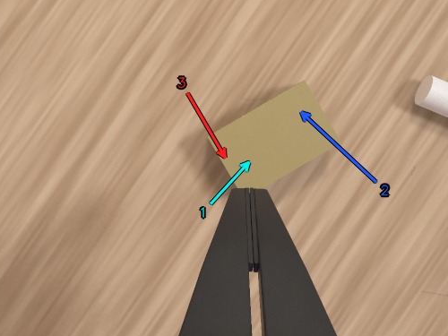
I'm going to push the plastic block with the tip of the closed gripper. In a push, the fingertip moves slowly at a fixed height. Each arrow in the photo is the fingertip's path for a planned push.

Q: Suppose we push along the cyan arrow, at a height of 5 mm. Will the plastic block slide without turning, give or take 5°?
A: Yes.
